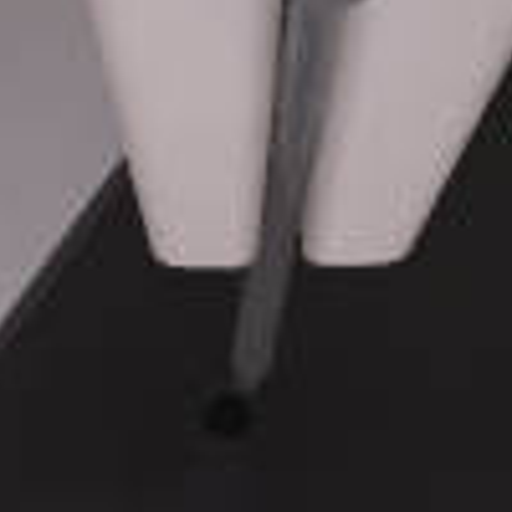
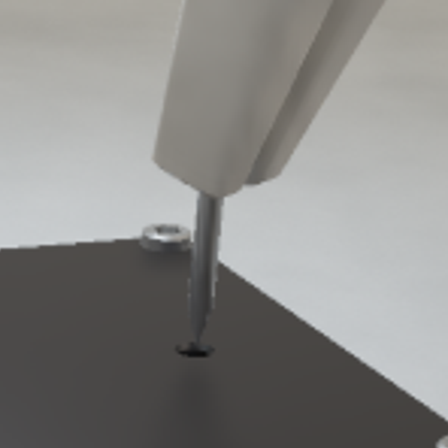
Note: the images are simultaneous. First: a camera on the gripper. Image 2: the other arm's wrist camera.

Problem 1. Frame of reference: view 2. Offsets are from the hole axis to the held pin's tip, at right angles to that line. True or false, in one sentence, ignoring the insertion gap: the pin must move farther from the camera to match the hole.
True, it must move farther from the camera.

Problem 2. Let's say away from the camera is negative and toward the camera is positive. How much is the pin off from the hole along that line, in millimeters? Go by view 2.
+1 mm
